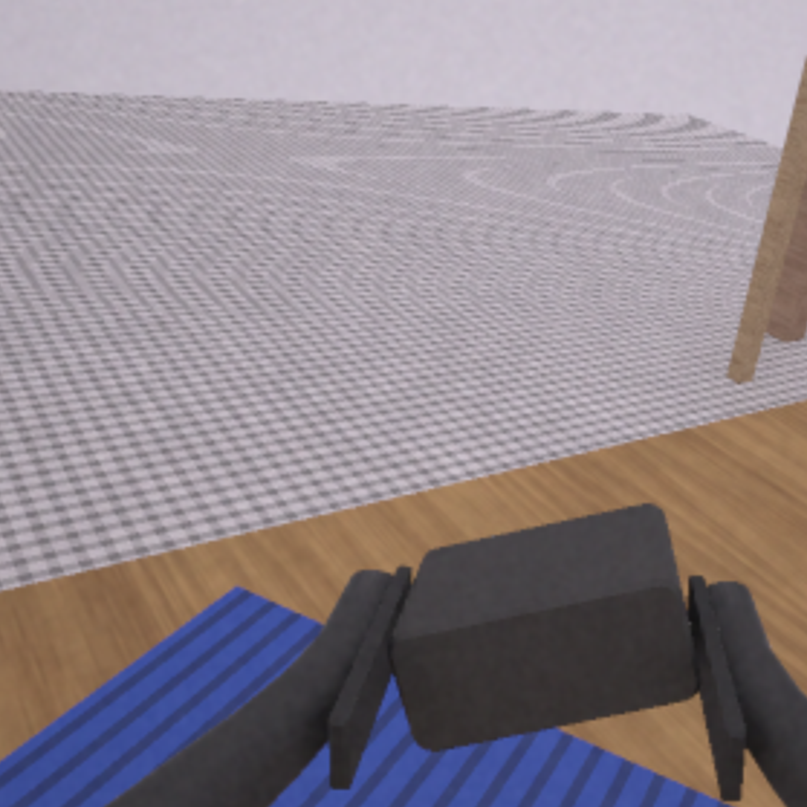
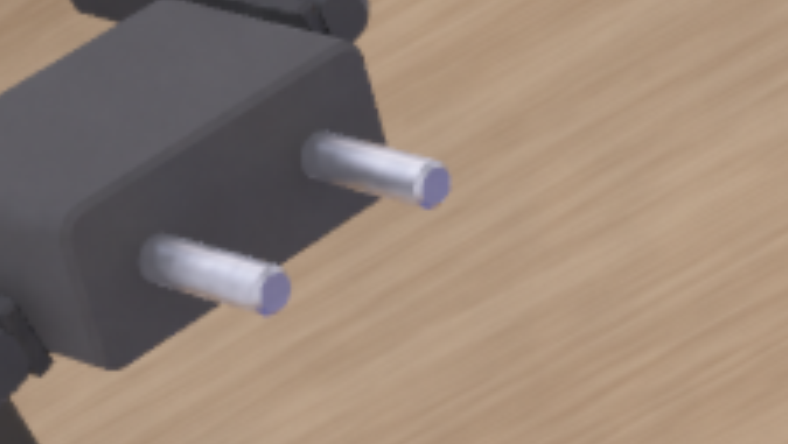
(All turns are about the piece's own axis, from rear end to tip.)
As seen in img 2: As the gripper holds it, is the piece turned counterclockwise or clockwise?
Clockwise

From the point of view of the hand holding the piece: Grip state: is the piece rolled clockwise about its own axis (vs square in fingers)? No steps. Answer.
No
